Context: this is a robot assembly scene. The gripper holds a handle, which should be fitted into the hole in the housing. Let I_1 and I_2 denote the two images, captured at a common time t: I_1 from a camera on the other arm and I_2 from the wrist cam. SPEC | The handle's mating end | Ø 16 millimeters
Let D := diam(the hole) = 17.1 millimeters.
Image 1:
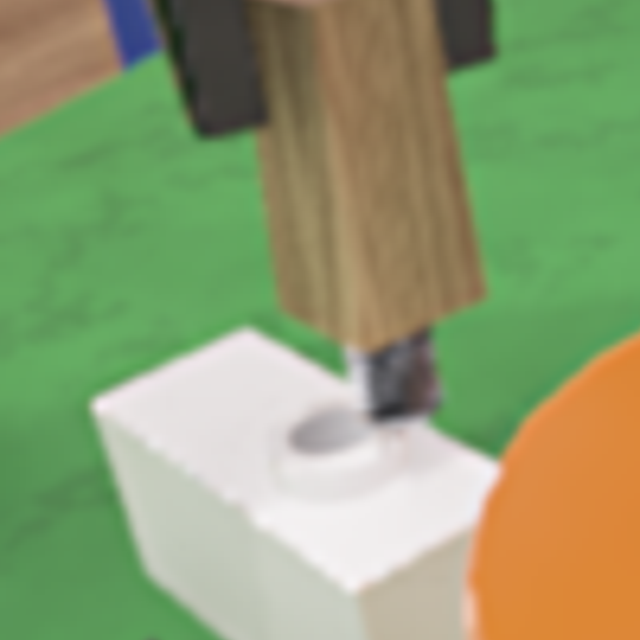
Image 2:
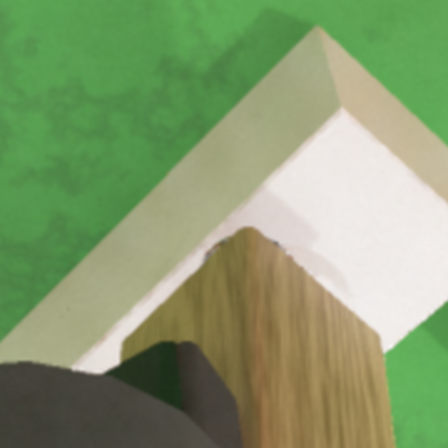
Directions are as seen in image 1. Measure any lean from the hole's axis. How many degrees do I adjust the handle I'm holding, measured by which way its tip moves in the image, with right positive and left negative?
2.0°

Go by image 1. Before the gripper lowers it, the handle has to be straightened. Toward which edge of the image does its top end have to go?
Left

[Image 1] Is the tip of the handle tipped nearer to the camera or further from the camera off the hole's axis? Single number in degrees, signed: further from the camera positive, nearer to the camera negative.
-0.3

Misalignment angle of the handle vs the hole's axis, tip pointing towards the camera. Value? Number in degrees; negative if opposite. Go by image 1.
0.3

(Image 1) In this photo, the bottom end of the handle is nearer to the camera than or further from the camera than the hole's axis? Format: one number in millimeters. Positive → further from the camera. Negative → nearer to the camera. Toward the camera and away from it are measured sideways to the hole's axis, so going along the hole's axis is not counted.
1.5

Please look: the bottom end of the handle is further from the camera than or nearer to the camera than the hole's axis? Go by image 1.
further

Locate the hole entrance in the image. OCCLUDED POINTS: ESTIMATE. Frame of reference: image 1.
(333, 430)

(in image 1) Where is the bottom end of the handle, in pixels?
(400, 408)

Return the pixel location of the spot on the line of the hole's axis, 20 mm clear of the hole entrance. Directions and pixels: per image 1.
(310, 330)

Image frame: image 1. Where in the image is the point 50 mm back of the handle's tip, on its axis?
(355, 138)

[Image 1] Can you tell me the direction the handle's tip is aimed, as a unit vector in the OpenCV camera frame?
[0.13, 0.85, 0.51]

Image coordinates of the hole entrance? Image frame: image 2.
(279, 334)

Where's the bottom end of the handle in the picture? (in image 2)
(247, 275)

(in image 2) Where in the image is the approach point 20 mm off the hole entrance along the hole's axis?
(287, 407)

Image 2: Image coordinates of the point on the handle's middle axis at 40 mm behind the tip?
(254, 422)

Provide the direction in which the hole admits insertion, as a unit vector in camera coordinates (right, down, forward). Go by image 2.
[0.00, -0.47, 0.88]

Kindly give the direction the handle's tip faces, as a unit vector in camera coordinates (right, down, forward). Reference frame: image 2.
[0.02, -0.44, 0.90]

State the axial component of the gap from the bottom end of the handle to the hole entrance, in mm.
0.6 mm

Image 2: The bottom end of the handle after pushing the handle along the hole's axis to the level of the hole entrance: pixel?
(247, 274)

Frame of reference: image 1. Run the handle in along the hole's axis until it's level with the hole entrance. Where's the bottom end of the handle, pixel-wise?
(401, 411)

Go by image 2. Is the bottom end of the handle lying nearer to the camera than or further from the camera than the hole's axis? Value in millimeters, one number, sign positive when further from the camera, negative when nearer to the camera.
-11.6

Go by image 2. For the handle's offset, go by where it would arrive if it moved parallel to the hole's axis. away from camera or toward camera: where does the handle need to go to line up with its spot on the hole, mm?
away from camera, 11.6 mm
